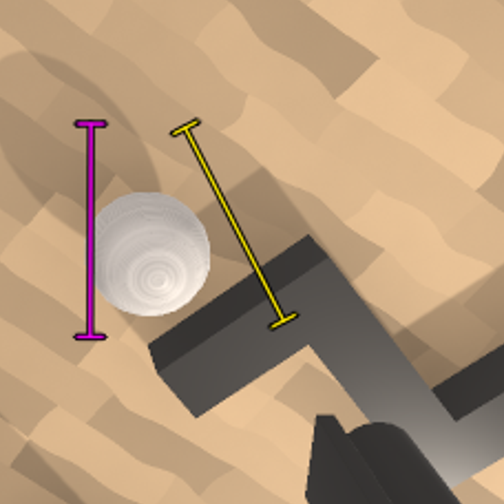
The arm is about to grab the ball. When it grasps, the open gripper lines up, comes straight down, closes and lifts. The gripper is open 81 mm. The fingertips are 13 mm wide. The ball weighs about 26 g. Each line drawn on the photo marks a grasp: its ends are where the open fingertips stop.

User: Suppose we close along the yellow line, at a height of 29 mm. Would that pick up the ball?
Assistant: No.
